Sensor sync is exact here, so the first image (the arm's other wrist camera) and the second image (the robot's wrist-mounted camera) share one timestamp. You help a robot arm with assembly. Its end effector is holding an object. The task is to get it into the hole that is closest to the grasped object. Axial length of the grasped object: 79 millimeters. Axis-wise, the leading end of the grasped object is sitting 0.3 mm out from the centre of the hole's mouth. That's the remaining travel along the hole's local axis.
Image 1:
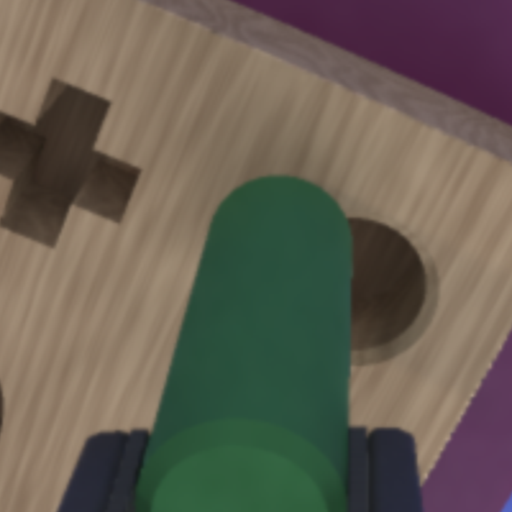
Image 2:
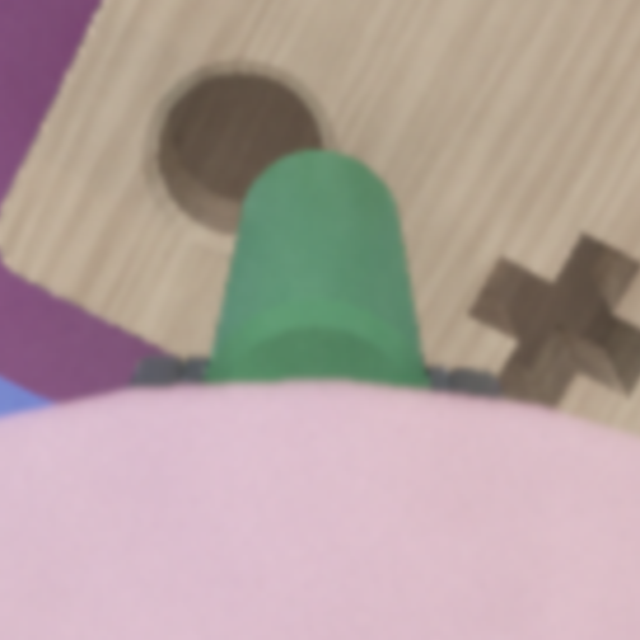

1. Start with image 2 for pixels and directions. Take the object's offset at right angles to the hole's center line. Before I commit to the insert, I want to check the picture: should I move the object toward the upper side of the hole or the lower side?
Move it toward the upper side in the picture.

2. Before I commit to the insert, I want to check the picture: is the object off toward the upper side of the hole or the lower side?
It's off toward the lower side in the picture.
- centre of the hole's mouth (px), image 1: (354, 290)
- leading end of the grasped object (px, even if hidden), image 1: (280, 238)
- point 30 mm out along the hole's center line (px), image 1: (353, 375)
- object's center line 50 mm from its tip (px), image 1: (258, 389)
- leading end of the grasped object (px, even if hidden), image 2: (320, 227)
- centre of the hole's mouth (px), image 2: (240, 158)
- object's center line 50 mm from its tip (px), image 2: (317, 330)
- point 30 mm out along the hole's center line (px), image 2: (227, 208)
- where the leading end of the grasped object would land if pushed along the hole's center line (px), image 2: (320, 226)
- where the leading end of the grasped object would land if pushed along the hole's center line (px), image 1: (280, 237)
